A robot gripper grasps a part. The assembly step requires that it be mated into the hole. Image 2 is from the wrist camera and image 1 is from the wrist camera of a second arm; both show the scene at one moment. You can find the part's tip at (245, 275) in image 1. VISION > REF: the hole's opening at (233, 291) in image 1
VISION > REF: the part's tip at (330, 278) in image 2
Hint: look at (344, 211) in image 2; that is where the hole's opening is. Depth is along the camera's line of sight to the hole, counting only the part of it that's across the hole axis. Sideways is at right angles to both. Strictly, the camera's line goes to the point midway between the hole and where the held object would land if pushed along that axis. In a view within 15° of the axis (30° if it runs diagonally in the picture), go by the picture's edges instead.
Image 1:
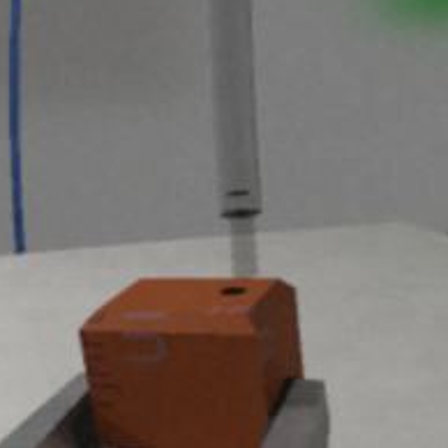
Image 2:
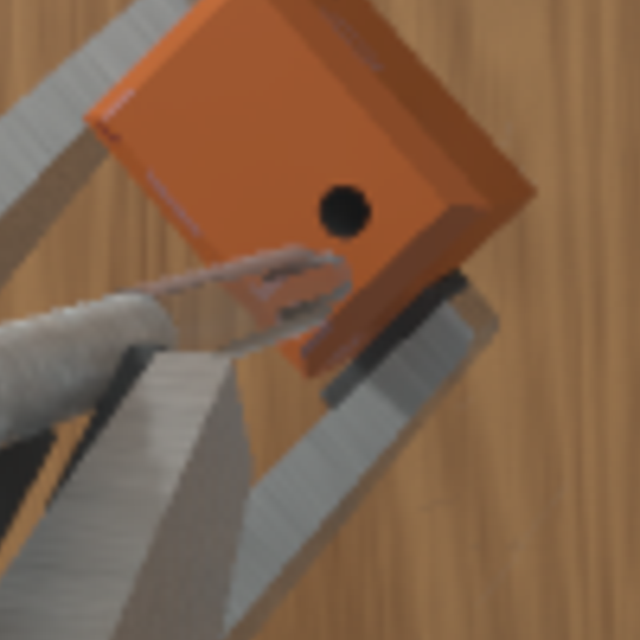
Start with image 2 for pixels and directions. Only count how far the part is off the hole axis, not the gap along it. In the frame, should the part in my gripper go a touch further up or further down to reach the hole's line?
up

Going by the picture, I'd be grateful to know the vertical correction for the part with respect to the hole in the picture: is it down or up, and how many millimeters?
Up, 4.8 mm

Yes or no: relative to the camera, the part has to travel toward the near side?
Yes

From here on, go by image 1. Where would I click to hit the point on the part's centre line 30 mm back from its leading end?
(231, 70)

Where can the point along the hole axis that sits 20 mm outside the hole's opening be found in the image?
(222, 162)

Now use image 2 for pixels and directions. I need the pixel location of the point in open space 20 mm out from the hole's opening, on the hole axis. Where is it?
(269, 228)

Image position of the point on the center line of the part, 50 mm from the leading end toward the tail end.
(94, 355)

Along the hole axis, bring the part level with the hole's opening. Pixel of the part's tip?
(343, 274)

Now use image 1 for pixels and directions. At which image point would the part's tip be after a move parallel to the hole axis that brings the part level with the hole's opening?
(248, 298)
